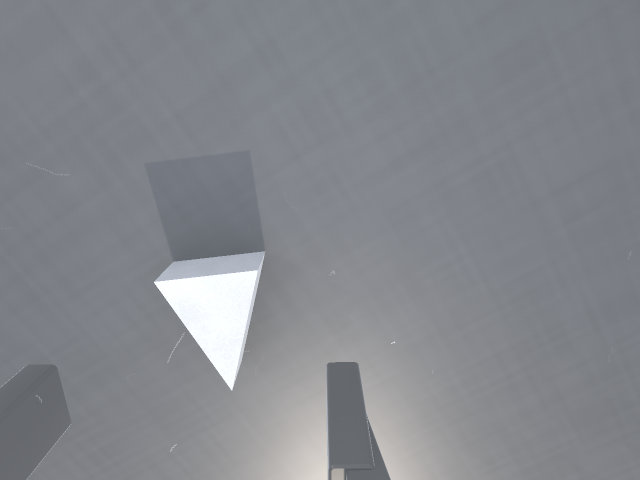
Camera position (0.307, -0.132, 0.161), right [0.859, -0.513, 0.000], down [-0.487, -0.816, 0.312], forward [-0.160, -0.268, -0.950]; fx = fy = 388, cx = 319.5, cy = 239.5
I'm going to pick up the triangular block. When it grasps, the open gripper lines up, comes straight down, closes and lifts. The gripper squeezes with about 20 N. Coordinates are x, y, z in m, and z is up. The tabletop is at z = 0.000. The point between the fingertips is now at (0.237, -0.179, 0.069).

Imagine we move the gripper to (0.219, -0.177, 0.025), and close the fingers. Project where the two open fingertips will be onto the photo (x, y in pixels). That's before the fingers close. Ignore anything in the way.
(97, 335) and (284, 333)

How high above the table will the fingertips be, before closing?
0.025 m

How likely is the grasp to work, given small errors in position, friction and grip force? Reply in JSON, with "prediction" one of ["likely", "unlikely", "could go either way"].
{"prediction": "unlikely"}
